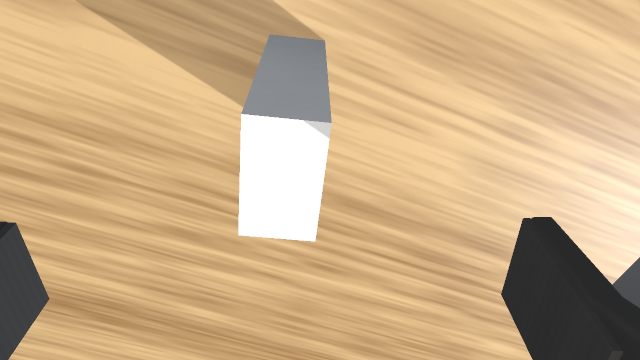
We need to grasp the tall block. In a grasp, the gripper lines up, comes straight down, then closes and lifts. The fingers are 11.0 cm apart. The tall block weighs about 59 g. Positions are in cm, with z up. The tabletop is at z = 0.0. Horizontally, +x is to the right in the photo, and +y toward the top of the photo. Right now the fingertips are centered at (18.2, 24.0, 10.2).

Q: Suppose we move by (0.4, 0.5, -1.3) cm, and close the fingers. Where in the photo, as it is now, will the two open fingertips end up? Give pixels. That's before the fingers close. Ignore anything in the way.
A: (70, 209) and (510, 205)

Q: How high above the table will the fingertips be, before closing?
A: 8.9 cm

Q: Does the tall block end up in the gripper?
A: No.

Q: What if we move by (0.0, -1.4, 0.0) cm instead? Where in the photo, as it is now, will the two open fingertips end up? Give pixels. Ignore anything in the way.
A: (53, 305) and (498, 300)

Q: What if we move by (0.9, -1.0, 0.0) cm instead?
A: (85, 292) and (538, 288)

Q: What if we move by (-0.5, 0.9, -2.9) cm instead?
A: (61, 168) and (460, 165)

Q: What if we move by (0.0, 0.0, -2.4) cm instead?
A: (81, 202) and (477, 199)

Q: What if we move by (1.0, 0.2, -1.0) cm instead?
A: (95, 230) and (538, 226)

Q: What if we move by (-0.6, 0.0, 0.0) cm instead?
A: (10, 262) and (486, 257)
